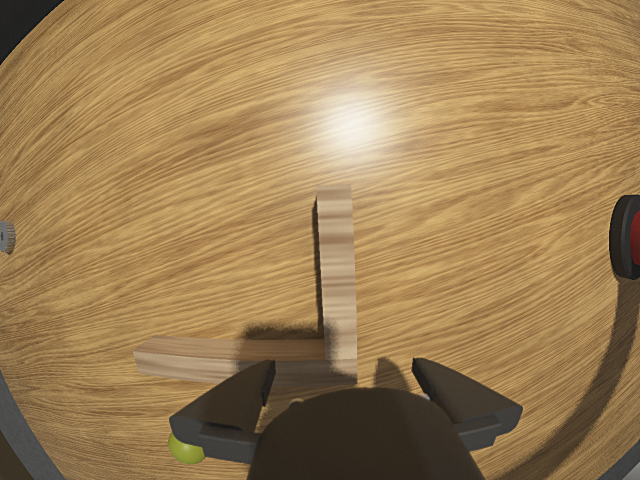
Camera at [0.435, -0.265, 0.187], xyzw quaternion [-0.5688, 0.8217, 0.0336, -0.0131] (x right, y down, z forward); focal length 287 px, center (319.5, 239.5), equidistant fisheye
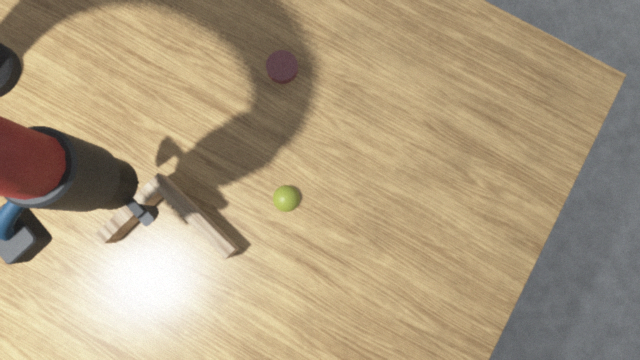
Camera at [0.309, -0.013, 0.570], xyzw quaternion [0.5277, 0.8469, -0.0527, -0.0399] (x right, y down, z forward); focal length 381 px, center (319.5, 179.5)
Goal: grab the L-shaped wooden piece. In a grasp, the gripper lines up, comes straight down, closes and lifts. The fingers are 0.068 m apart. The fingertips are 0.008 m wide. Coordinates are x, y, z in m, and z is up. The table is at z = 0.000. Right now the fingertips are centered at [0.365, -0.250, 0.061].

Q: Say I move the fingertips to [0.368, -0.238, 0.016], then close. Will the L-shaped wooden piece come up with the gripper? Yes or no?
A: Yes

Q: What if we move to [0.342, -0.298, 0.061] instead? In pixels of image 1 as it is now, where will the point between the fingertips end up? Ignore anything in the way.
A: [445, 367]

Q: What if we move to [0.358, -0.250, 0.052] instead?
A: [347, 368]

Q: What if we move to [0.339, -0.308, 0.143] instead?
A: [553, 466]
